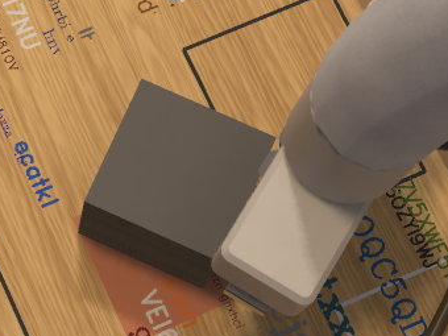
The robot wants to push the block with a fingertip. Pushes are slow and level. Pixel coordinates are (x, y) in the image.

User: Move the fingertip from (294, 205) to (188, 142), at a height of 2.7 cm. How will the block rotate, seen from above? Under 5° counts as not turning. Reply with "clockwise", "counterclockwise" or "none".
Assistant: counterclockwise
